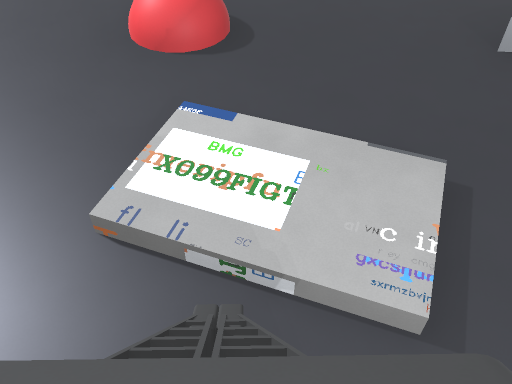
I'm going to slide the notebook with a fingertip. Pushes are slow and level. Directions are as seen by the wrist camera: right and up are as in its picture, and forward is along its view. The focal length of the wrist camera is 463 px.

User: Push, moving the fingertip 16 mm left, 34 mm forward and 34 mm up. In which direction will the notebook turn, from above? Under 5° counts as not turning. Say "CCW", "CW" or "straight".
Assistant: CW

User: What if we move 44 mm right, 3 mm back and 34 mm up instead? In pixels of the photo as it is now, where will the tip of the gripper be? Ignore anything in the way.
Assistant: (344, 228)

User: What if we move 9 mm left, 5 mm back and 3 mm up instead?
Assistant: (192, 317)

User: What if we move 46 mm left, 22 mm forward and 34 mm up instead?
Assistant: (111, 223)
